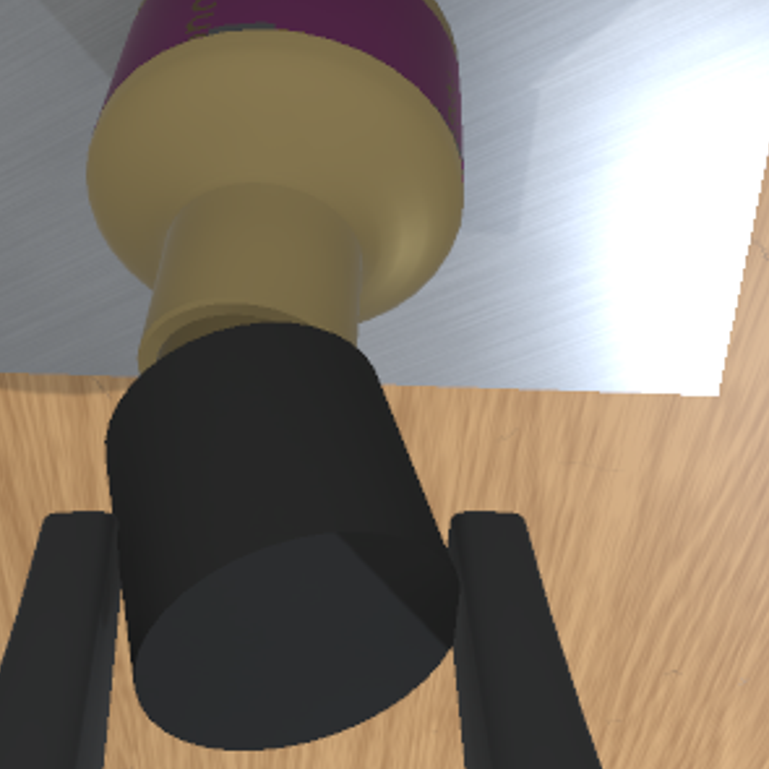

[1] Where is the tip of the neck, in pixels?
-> (245, 376)
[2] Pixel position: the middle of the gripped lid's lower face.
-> (246, 427)
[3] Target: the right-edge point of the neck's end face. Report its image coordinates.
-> (349, 392)
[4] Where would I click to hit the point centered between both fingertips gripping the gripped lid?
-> (284, 540)
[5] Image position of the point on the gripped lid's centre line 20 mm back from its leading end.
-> (291, 599)
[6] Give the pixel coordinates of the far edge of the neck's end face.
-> (235, 441)
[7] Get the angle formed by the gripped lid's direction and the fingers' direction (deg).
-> 13.5 deg
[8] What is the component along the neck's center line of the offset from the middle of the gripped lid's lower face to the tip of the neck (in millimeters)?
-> 9.4 mm
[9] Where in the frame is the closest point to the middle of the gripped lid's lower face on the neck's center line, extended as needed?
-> (233, 448)
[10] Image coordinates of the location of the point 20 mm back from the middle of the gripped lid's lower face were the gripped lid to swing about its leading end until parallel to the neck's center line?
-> (218, 615)
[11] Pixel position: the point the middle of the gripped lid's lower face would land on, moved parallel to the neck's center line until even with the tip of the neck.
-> (257, 355)
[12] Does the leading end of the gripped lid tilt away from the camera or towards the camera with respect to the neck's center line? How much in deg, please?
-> away, 7.0 deg
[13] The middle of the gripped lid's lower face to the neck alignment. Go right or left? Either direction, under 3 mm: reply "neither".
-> neither
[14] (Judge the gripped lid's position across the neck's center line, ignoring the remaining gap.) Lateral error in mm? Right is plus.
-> 1.0 mm
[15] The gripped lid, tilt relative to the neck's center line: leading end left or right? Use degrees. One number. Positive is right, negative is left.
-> -17.9
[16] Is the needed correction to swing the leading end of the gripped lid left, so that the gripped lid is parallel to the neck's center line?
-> no
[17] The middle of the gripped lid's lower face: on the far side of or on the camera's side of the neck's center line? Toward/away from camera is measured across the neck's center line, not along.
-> camera's side
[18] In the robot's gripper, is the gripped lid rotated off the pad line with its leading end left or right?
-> left
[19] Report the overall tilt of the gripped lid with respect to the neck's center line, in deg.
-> 19.2 deg
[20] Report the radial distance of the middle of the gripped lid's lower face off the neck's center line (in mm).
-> 4.0 mm
